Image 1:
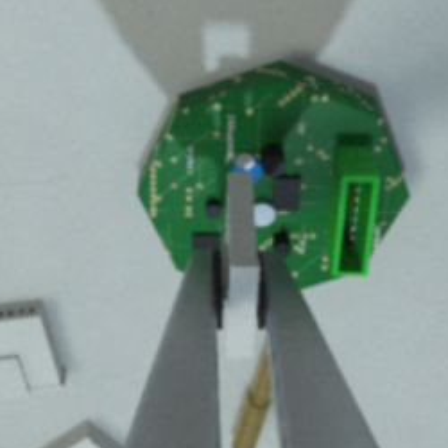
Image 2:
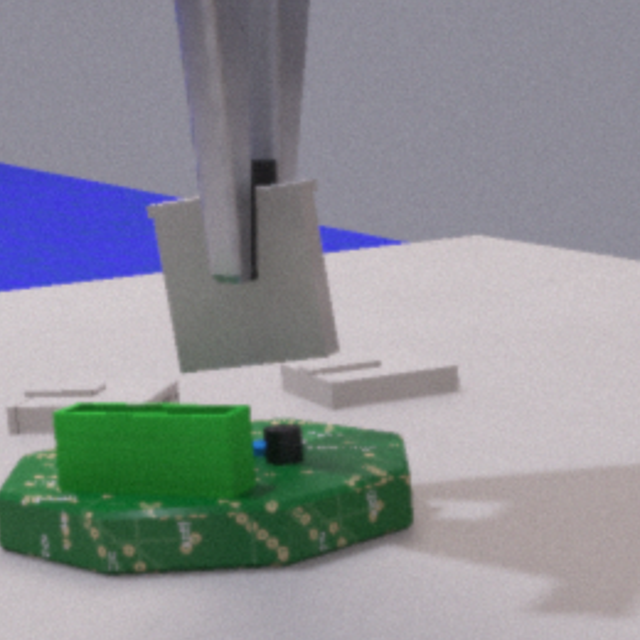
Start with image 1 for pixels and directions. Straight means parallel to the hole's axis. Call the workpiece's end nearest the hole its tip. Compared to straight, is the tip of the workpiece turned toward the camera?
Yes
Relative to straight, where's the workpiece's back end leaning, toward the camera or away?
It's leaning away from the camera.
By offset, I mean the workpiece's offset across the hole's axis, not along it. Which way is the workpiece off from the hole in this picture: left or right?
left
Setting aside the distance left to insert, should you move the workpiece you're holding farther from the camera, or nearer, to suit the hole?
Farther
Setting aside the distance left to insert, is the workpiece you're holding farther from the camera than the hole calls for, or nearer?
Nearer
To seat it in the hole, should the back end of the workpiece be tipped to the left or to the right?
right
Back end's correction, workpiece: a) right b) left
a
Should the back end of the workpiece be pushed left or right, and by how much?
Right, 2°
